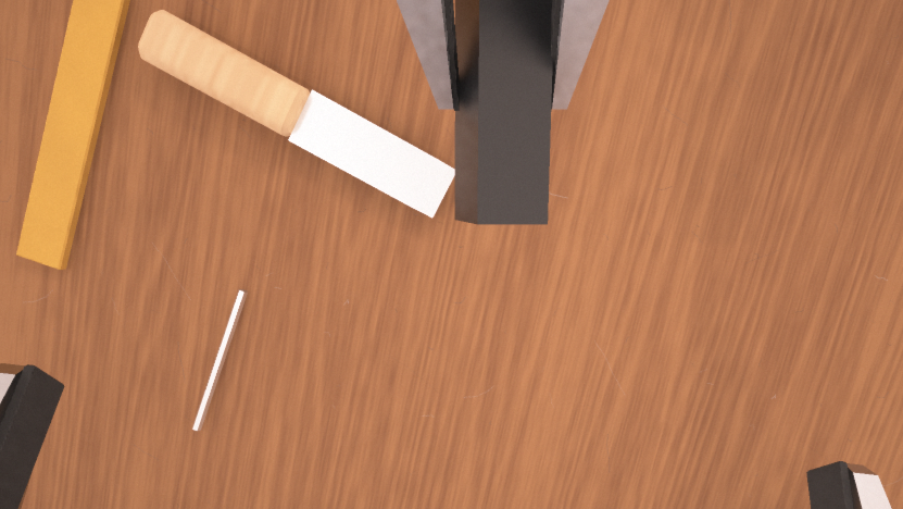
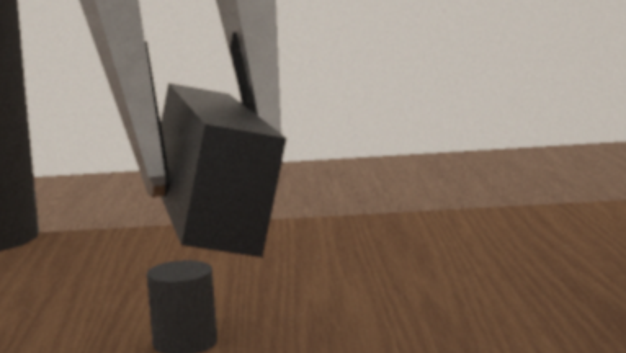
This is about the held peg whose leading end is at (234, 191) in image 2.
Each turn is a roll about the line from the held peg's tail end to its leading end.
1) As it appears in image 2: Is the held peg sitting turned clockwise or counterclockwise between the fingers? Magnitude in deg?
16 degrees clockwise
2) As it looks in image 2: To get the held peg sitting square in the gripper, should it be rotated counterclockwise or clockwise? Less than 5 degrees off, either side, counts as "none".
Counterclockwise
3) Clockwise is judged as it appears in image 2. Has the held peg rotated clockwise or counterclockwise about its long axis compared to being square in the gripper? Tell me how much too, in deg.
16 degrees clockwise
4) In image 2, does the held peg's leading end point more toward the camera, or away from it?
Toward
